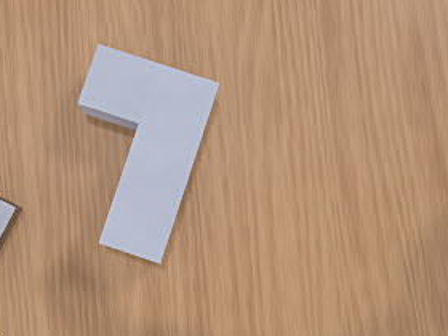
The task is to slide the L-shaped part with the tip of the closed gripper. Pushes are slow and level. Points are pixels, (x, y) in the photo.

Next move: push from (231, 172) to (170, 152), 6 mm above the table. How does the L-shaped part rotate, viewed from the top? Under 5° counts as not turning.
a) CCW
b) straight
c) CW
b
